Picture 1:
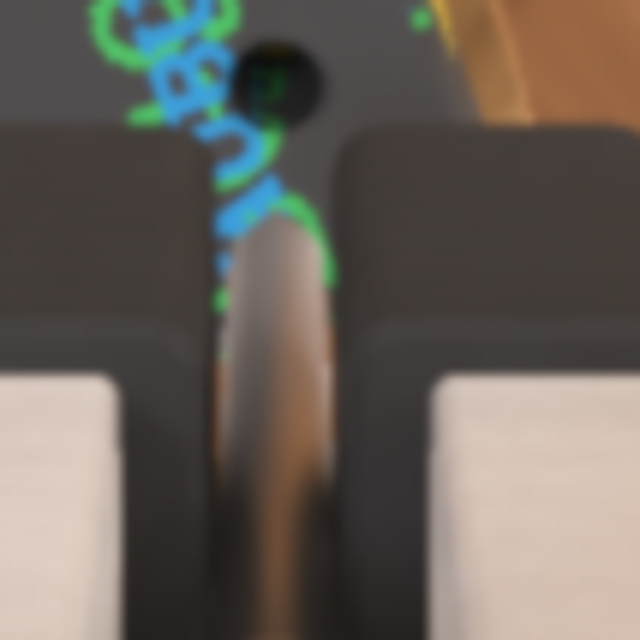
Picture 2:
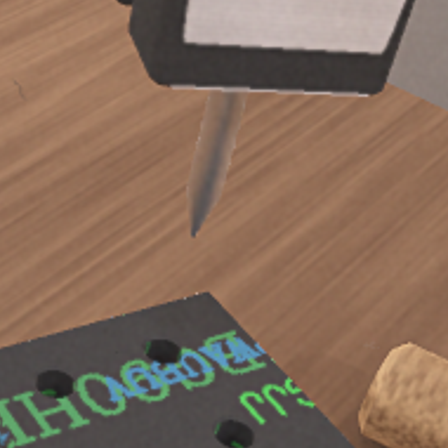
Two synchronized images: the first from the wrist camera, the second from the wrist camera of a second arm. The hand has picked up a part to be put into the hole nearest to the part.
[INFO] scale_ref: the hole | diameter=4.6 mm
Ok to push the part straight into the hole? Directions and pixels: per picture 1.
Yes. It's lined up and straight, so push it straight in.
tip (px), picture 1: (276, 214)
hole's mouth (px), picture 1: (275, 89)
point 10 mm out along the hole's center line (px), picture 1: (275, 160)
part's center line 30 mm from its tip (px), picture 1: (275, 552)
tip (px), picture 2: (192, 235)
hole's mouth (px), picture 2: (163, 349)
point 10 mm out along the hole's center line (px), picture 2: (180, 284)
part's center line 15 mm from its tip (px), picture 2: (223, 114)
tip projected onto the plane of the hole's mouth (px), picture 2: (164, 349)
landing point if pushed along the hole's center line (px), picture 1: (276, 90)
